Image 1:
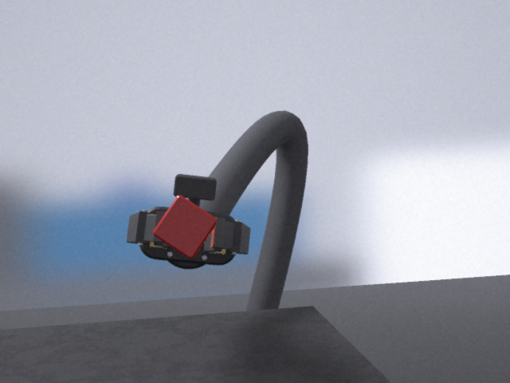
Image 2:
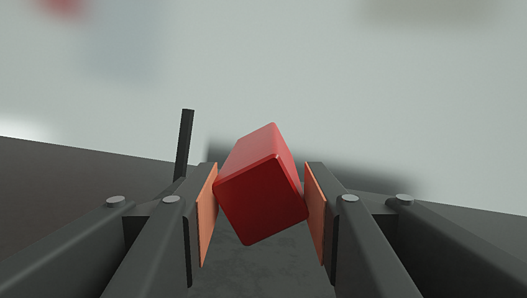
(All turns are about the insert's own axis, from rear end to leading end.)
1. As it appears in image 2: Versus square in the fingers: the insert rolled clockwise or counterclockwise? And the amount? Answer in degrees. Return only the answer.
counterclockwise, 27.4°

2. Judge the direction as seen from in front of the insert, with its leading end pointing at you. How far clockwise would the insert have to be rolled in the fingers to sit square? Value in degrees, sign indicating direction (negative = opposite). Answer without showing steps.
-27.4

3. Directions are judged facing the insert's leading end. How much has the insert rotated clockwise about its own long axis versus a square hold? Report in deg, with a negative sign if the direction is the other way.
27.4
